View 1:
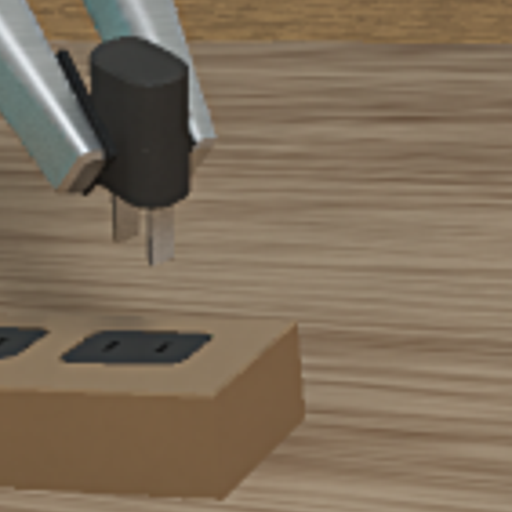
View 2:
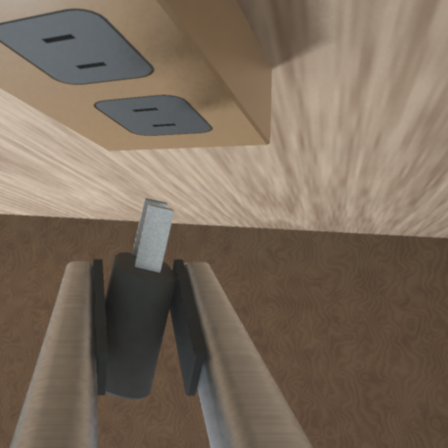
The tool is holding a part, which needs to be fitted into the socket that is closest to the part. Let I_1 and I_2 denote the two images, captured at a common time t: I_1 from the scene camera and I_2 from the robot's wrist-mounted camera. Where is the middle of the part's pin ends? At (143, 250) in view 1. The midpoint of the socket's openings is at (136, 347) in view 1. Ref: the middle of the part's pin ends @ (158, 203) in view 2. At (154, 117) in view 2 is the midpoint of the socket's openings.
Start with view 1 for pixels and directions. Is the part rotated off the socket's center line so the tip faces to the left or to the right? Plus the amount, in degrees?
4° left

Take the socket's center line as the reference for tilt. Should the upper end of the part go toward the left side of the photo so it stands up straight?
Yes

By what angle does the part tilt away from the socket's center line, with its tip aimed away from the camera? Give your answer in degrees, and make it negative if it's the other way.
17

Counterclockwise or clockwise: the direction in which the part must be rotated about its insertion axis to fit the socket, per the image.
counterclockwise

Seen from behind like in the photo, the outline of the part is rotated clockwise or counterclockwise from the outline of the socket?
clockwise

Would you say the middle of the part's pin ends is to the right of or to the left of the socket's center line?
Right

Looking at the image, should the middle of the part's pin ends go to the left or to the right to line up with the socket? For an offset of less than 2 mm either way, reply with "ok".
Left
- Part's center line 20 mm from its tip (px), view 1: (141, 170)
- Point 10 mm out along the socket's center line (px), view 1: (131, 304)
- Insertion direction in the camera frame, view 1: [0.08, 0.95, 0.30]
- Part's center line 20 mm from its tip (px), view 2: (141, 277)
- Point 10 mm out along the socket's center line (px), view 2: (152, 154)
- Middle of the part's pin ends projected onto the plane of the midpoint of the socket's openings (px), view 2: (165, 121)
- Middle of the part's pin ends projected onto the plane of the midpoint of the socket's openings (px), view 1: (153, 345)

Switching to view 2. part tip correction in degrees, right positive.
-8

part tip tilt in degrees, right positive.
8

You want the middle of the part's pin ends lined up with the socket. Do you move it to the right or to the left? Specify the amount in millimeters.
2.7 mm left
